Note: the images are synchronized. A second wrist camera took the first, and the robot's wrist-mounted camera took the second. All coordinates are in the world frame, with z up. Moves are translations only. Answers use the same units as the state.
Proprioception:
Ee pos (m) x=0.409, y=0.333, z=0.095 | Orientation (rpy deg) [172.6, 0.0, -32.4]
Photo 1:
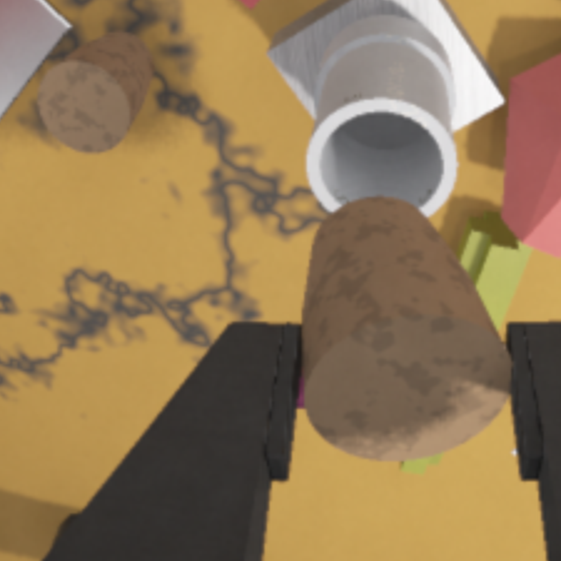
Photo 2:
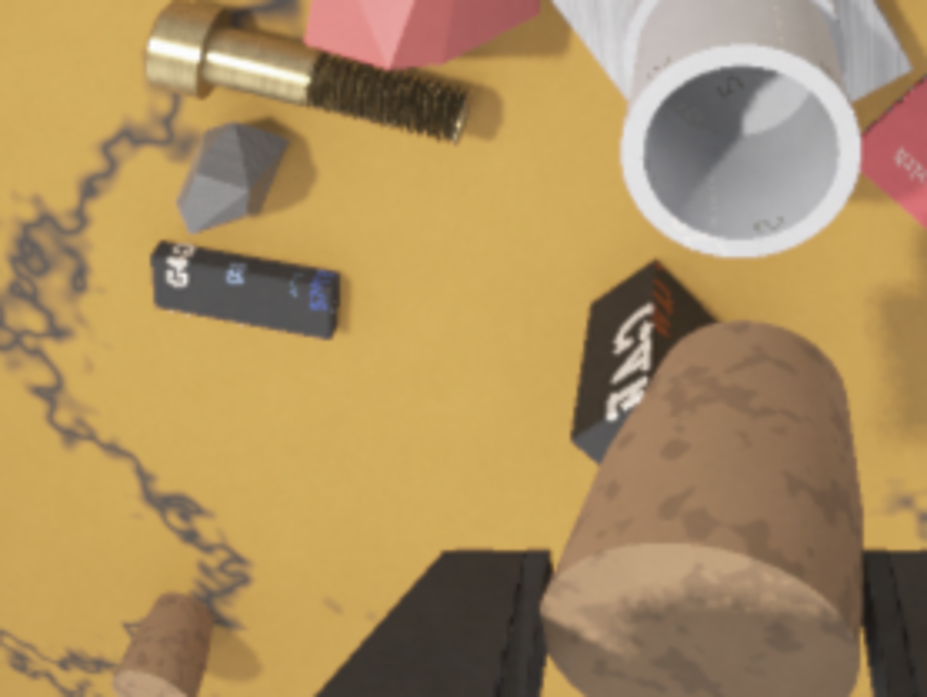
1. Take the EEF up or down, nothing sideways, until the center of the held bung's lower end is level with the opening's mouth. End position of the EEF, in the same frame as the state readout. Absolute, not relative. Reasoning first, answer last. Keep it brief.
Now at x=0.409, y=0.333, z=0.095
Move by x=0.000, y=0.000, z=-0.042
x: 0.409 + 0.000 = 0.409
y: 0.333 + 0.000 = 0.333
z: 0.095 - 0.042 = 0.053
Answer: x=0.409, y=0.333, z=0.053
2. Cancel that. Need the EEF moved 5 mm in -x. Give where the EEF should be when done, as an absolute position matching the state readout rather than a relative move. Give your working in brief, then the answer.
Now at x=0.409, y=0.333, z=0.095
Move by x=-0.005, y=0.000, z=0.000
x: 0.409 - 0.005 = 0.404
y: 0.333 + 0.000 = 0.333
z: 0.095 + 0.000 = 0.095
Answer: x=0.404, y=0.333, z=0.095
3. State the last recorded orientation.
[172.6, 0.0, -32.4]
